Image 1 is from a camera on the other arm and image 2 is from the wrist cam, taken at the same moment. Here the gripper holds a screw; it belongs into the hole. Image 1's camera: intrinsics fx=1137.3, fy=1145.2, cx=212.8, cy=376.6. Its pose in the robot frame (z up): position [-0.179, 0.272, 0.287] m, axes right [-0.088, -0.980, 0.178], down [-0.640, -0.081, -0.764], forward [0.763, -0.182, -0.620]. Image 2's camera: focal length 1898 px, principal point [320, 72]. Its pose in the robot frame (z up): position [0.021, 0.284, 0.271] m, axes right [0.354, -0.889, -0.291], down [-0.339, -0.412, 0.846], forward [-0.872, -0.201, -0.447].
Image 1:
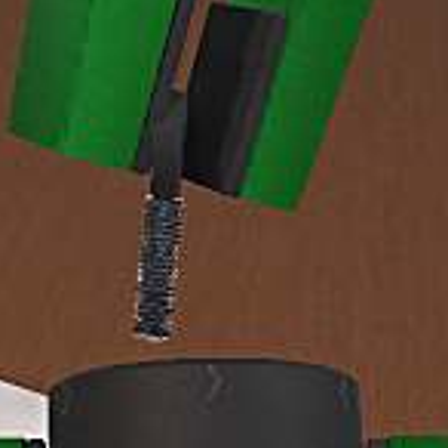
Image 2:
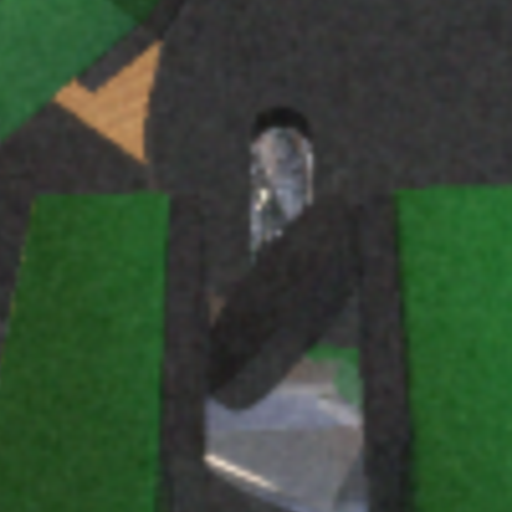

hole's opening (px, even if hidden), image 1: [151, 383]
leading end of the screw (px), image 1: [150, 339]
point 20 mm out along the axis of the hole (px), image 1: [148, 183]
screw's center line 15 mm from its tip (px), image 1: [166, 185]
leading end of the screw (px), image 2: [281, 153]
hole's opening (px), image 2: [280, 135]
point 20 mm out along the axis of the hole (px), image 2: [282, 230]
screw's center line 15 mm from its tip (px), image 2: [283, 271]
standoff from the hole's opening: 4.3 mm
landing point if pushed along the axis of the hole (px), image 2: [281, 135]
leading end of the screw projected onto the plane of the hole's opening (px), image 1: [151, 383]

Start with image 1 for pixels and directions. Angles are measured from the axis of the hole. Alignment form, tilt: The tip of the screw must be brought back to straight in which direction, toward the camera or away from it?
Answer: The tip must be brought back 9° toward the camera.

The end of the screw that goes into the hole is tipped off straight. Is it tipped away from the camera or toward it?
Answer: away
